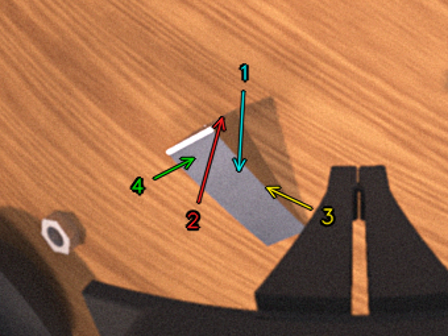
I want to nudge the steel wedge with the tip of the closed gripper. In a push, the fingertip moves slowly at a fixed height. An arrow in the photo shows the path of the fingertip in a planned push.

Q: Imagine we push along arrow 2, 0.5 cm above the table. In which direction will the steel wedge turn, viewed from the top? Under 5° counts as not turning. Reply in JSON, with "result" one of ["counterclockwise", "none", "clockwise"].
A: {"result": "clockwise"}
